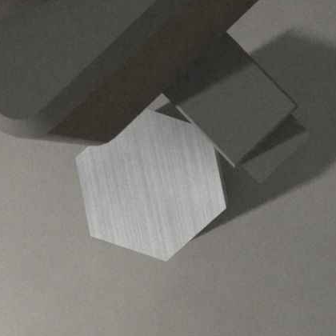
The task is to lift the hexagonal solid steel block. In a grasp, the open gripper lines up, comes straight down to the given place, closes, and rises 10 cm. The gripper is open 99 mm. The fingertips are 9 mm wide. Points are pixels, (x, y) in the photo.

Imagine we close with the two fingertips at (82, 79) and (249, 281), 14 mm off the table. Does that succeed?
Yes
